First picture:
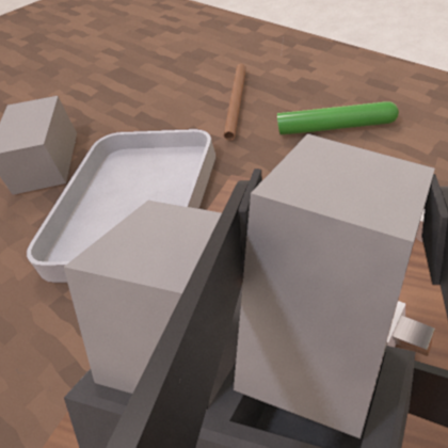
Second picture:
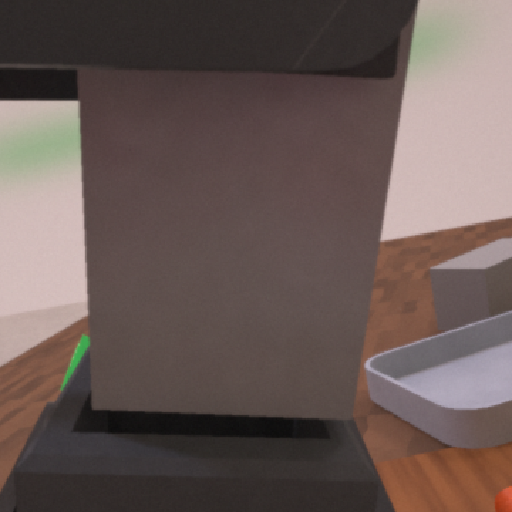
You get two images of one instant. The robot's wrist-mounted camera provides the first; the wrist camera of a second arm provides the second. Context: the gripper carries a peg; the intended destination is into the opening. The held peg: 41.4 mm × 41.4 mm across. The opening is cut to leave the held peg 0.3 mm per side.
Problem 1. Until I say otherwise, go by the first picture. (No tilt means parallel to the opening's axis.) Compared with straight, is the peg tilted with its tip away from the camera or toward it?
It's tilted with its tip away from the camera.
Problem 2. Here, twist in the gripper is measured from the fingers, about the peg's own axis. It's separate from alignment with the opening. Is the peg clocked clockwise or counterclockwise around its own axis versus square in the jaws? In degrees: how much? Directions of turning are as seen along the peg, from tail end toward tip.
Clockwise, 15 deg
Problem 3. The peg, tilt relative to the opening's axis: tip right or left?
Left
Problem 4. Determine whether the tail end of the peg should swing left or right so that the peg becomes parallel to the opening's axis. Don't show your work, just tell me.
Left
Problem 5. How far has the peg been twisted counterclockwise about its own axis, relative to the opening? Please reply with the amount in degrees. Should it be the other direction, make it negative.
-1
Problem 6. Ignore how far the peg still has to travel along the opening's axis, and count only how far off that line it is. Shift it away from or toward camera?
Toward
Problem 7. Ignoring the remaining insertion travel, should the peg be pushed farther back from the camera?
No.
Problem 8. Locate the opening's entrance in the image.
(313, 384)
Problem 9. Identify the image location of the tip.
(317, 362)
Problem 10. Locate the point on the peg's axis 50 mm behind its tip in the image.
(339, 245)
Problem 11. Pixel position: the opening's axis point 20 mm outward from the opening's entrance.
(313, 340)
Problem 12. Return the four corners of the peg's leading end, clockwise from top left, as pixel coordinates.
(284, 304), (387, 339), (359, 438), (233, 389)
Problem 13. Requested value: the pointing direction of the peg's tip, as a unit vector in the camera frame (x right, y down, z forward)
[-0.16, 0.88, 0.45]
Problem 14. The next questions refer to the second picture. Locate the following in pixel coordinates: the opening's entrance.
(201, 391)
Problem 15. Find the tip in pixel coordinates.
(221, 359)
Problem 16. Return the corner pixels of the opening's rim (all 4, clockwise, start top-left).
(106, 356), (297, 361), (331, 439), (70, 432)
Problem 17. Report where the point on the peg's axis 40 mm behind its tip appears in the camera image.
(233, 132)
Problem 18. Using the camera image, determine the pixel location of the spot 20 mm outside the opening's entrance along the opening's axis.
(204, 287)
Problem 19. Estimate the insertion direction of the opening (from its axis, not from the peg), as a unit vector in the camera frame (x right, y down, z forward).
[-0.03, 0.94, 0.33]
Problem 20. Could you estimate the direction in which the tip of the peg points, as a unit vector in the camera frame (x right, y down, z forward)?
[-0.03, 0.89, 0.46]
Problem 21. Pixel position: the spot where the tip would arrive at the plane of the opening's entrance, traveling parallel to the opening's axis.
(219, 392)
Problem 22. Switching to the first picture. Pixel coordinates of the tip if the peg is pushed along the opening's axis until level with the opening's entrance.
(317, 376)
